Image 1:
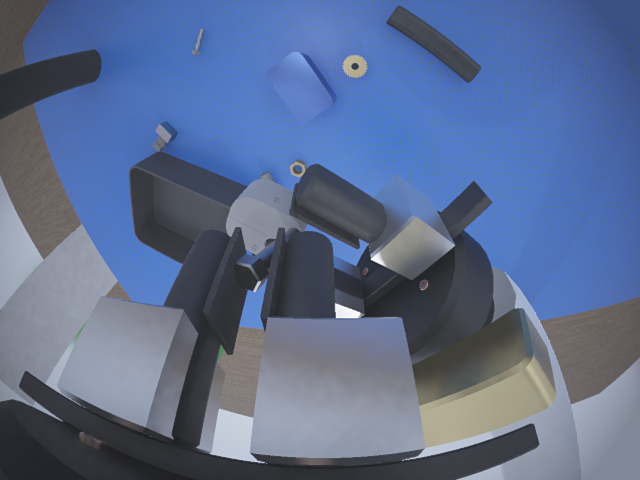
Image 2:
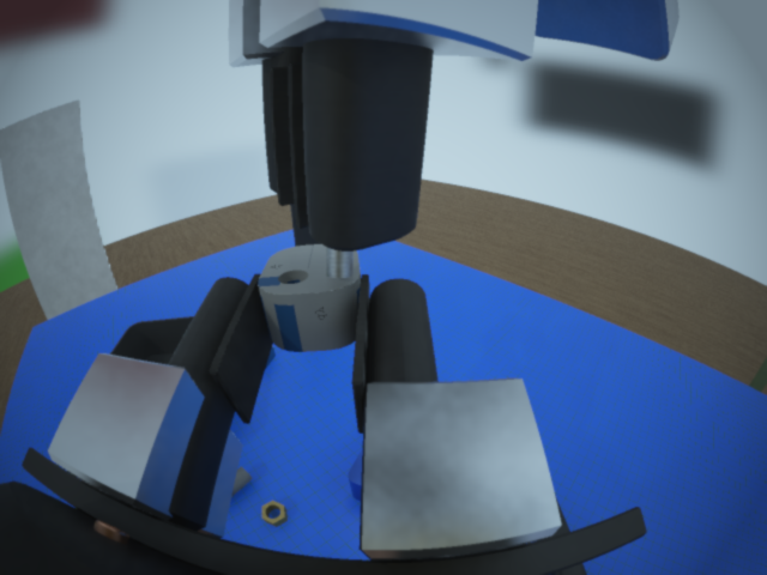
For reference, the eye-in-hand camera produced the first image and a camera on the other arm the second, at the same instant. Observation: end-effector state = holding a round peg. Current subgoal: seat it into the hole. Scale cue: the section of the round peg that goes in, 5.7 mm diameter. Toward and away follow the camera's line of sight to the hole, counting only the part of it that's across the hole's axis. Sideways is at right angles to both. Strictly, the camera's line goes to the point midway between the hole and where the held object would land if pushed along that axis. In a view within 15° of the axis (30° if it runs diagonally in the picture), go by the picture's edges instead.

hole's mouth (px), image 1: [273, 246]
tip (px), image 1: [294, 235]
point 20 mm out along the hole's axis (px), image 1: [255, 283]
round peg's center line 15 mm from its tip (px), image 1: [272, 253]
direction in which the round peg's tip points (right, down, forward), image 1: [0.37, -0.39, 0.84]
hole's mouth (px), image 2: [293, 276]
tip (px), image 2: [339, 275]
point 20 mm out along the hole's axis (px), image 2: [282, 193]
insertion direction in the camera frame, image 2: [0.01, 0.88, 0.47]
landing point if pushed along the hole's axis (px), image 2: [340, 283]
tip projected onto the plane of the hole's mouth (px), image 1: [295, 231]

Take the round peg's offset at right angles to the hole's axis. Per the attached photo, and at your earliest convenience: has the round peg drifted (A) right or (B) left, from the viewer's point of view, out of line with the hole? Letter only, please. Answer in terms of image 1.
A

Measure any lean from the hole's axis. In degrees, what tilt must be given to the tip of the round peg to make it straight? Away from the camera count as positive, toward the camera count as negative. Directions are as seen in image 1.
-5°

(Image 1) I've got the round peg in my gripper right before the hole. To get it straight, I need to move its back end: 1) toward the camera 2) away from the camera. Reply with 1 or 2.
2

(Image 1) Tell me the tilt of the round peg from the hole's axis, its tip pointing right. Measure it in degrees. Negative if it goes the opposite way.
+16

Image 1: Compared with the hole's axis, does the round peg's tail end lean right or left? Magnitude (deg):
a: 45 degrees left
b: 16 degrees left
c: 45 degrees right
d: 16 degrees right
b

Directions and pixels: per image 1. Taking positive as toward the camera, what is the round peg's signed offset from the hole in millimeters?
+11.0 mm

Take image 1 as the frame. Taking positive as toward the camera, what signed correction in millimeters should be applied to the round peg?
-11.0 mm
